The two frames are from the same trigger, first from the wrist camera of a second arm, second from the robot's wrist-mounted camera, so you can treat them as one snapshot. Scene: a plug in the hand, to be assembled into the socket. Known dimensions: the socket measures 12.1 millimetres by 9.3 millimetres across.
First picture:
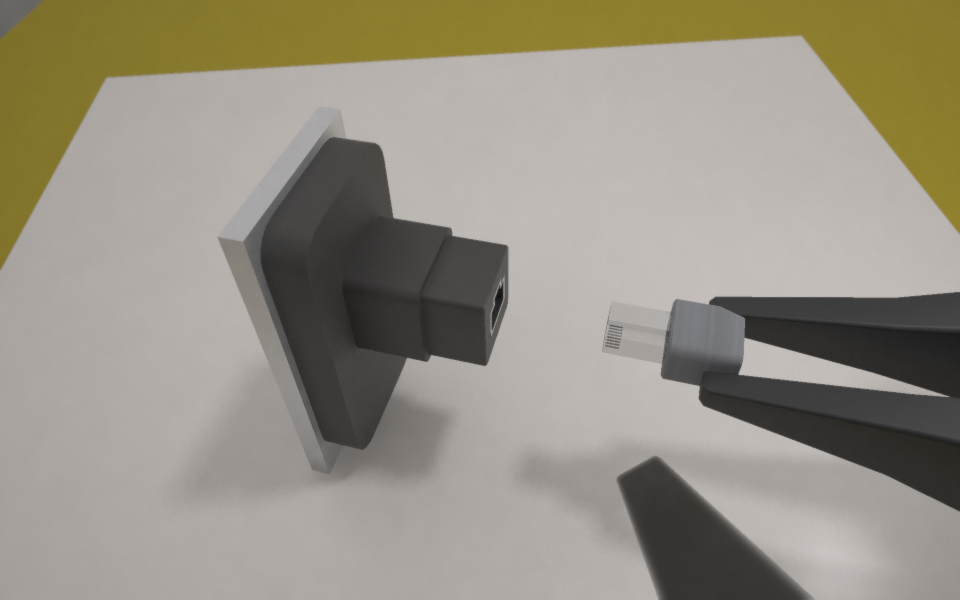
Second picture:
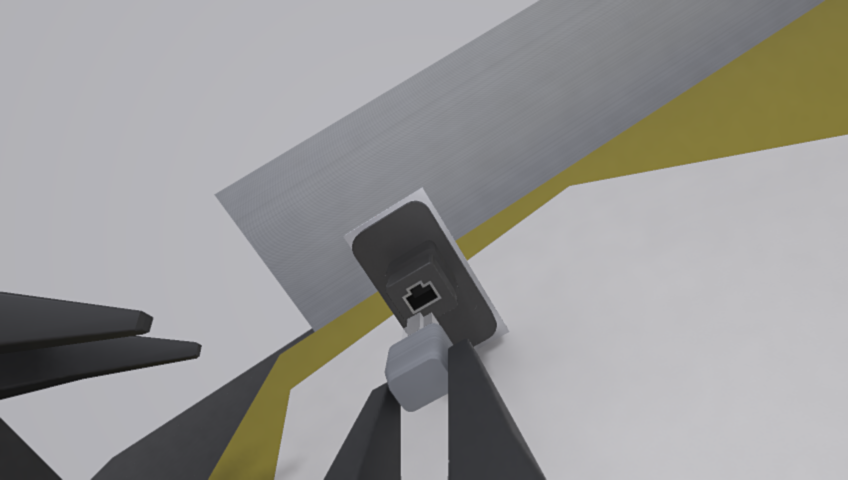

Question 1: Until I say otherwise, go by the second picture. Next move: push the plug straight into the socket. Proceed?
Yes. It's lined up and straight, so push it straight in.
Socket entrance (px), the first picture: x=497, y=306
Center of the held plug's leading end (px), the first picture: x=606, y=326
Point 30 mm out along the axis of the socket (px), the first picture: x=613, y=327
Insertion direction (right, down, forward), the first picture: [-0.96, -0.18, 0.20]
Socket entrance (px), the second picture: x=421, y=297
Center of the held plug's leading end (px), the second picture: x=422, y=328
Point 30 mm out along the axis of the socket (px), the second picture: x=421, y=330
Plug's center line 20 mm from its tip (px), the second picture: x=422, y=359
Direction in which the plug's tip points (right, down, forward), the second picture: [0.00, -0.21, 0.98]
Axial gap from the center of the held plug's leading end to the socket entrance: 28.3 mm
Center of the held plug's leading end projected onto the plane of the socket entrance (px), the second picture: x=422, y=297
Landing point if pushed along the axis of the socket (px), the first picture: x=497, y=305
